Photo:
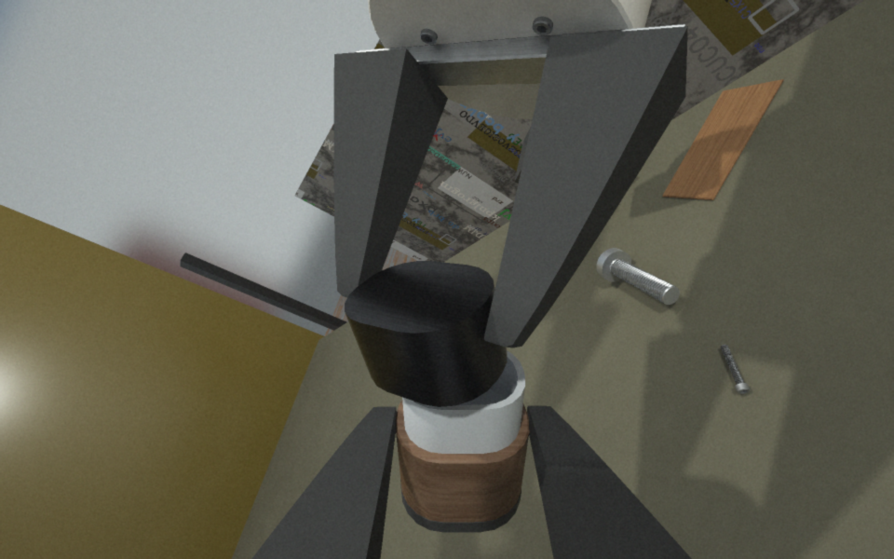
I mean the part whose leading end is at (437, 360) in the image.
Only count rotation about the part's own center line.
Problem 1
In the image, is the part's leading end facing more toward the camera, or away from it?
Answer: away
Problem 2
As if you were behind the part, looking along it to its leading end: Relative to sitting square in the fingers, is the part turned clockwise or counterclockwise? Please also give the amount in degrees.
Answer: clockwise, 0.2°
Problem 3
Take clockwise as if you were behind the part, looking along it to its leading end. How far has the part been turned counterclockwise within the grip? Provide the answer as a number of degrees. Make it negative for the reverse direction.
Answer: -0.2
